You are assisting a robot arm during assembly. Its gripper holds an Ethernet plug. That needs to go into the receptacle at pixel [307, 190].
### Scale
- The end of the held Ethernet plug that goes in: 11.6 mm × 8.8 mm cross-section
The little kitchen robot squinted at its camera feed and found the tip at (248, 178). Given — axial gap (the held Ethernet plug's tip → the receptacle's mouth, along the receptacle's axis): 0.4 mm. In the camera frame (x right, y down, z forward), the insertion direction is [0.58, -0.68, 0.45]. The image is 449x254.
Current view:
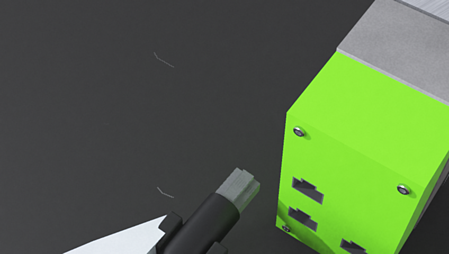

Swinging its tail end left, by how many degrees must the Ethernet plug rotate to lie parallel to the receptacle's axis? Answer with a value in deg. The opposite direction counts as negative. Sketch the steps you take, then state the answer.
Tip at (248, 178)
30 mm back along its center line: (201, 233)
If it were straight, that would be at (203, 234)
The difference has a component of 2.5 px left
At about 2.62 px/mm, that's 2.5 / 2.62 = 1.0 mm
Its tail end leans asin(1.0 / 30) = 2° that way, so its tip points right
=> -2

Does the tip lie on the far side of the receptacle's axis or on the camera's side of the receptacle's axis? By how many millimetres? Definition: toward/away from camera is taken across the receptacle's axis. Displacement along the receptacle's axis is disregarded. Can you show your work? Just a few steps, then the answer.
Tip at (248, 178), receptacle at (307, 190)
Gap along the axis ≈ 0.4 mm
Pushed straight in, it lands at (248, 178)
Its miss has a component of 25.6 px away from the camera
Scale that way ≈ 1.12 px/mm
Offset = 25.6 / 1.12 = 22.9 mm
=> Far side, 22.9 mm

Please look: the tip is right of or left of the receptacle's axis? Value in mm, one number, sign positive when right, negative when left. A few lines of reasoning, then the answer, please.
Tip at (248, 178), receptacle at (307, 190)
Gap along the axis ≈ 0.4 mm
Pushed straight in, it lands at (248, 178)
Its miss has a component of 54.1 px left
Scale that way ≈ 2.62 px/mm
Offset = 54.1 / 2.62 = 20.6 mm
=> -20.6

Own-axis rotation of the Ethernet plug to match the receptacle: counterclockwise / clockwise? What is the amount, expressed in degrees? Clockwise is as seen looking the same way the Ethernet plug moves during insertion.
Counterclockwise, 4°

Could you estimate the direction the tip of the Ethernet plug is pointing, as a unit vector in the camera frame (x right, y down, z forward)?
[0.61, -0.66, 0.43]

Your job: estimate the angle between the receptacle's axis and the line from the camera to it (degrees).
63°

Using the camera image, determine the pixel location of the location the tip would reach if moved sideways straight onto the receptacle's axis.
(306, 191)
